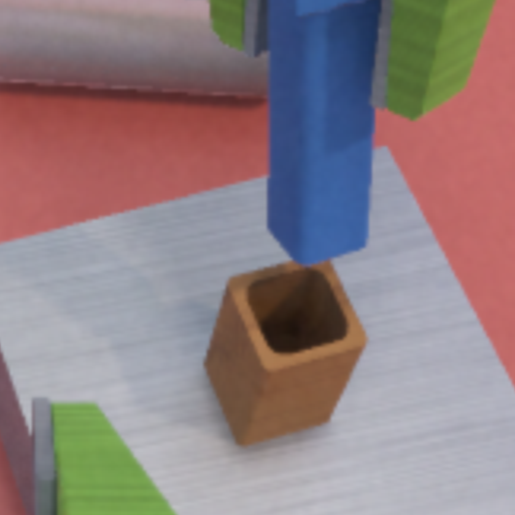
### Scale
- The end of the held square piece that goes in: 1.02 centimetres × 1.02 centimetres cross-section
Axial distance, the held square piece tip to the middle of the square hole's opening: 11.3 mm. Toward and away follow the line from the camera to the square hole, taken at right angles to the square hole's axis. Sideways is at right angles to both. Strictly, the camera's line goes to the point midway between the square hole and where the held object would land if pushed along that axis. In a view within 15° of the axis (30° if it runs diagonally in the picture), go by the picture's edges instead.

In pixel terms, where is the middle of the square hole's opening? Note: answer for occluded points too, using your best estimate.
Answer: [296, 310]

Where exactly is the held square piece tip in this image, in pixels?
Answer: [316, 237]

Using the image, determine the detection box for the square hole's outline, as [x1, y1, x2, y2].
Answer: [239, 263, 355, 359]

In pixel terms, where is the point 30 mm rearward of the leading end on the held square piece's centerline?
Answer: [323, 30]

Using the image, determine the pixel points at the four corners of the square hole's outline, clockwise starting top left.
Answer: [239, 284], [320, 263], [355, 336], [272, 359]

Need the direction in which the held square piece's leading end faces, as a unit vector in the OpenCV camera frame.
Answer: [0.10, 0.78, 0.62]

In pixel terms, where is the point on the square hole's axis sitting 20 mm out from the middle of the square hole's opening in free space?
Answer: [327, 230]

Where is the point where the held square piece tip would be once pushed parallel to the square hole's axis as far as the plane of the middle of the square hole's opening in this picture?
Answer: [300, 281]

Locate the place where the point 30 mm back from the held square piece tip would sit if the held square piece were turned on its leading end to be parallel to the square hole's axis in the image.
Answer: [370, 93]

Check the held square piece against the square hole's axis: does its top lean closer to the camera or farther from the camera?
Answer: farther

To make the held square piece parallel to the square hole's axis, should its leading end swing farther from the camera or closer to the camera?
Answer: farther

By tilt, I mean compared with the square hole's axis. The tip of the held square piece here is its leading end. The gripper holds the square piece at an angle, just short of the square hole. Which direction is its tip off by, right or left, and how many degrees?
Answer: Right, 14 degrees

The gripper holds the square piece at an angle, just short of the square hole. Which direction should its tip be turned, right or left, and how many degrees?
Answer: Left, 14 degrees

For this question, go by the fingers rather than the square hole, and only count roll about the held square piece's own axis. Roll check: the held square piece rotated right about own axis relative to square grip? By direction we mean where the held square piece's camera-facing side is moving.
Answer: no

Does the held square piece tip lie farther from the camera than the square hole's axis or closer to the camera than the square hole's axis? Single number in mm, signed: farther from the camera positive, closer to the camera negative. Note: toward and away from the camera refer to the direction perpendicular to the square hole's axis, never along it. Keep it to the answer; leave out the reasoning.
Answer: +4.4

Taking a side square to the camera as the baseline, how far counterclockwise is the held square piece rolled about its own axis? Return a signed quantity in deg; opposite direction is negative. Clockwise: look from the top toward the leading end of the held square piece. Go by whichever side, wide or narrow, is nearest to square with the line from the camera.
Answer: +29
